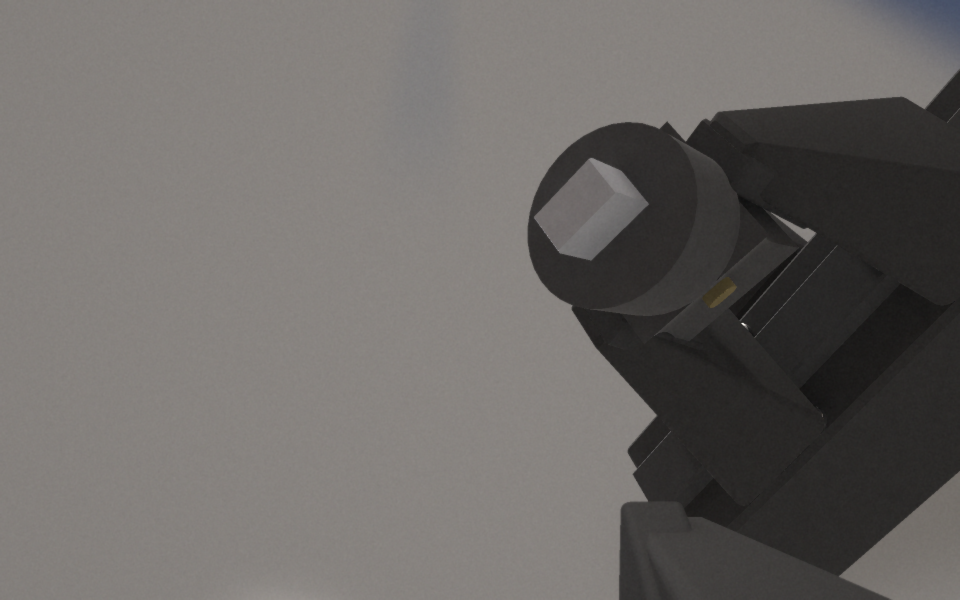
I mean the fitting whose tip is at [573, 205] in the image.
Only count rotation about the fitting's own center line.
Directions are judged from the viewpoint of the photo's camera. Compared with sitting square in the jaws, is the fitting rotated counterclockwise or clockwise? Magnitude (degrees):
7.9° clockwise
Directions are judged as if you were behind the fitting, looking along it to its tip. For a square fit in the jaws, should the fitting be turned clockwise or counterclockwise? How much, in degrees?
7.9° clockwise
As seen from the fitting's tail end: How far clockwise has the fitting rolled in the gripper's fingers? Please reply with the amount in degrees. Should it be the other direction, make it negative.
-7.9
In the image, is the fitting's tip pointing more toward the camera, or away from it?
toward
